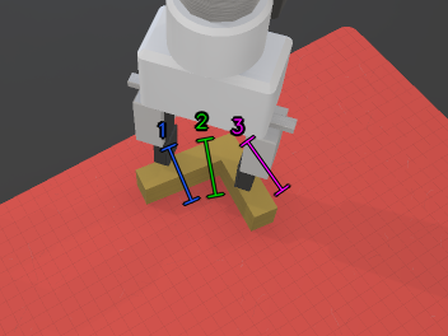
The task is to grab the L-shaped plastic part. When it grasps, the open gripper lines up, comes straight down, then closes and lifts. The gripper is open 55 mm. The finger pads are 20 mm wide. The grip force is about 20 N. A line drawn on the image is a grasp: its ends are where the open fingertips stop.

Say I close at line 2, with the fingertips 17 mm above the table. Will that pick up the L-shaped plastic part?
Yes.
